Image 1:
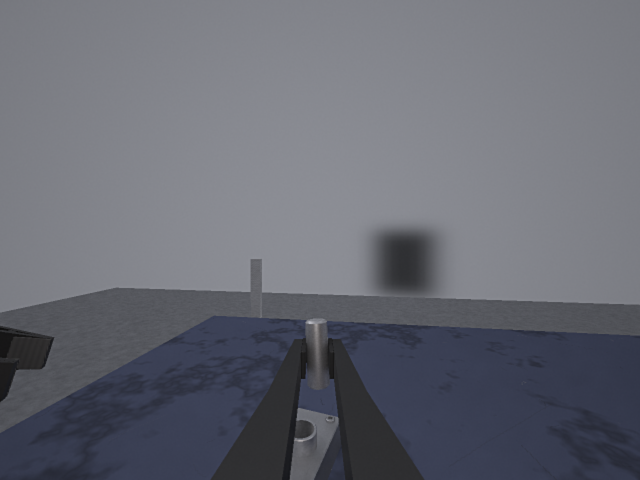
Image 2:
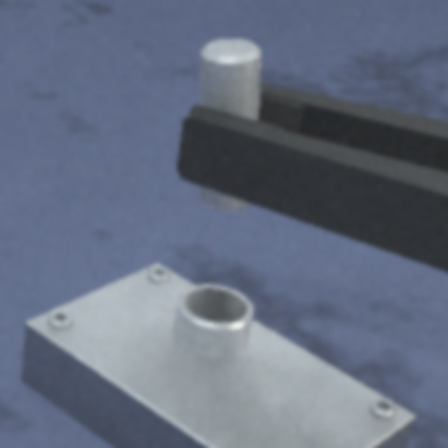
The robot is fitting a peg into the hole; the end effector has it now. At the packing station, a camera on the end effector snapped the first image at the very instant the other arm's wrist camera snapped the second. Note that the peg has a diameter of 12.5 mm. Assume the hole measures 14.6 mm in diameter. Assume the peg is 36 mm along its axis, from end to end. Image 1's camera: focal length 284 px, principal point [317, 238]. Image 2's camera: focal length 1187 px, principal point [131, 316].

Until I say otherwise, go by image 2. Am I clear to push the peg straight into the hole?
Not yet. Swing the peg's top 8 deg to the right, pivoting on its lower end. Shift the peg 1.5 mm to the right and 10.5 mm toward the viewer. Then slide it straight in.
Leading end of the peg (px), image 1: [318, 386]
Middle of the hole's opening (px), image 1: [300, 428]
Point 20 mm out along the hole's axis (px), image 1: [300, 392]
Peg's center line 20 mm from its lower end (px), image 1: [317, 348]
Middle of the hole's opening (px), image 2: [215, 305]
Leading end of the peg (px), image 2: [227, 200]
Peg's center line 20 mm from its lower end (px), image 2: [229, 118]
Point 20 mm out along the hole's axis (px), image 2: [230, 228]
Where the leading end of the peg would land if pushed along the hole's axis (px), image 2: [213, 280]
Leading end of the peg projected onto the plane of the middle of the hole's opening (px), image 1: [318, 423]
